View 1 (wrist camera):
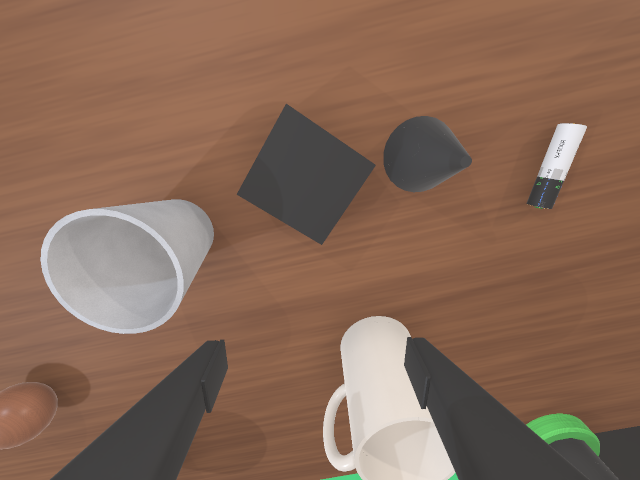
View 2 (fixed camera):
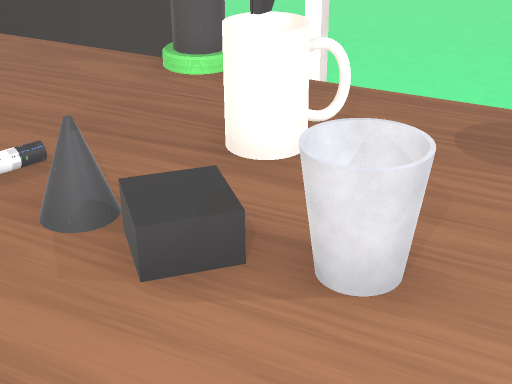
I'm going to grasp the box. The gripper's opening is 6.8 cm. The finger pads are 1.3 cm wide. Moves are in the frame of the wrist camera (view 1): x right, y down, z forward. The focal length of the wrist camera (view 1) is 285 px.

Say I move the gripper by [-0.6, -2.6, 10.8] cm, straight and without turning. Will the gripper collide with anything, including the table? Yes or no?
No

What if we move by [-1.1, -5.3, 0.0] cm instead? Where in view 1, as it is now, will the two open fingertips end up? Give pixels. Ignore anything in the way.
[197, 212] and [376, 211]

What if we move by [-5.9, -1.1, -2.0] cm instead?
[12, 343] and [235, 341]
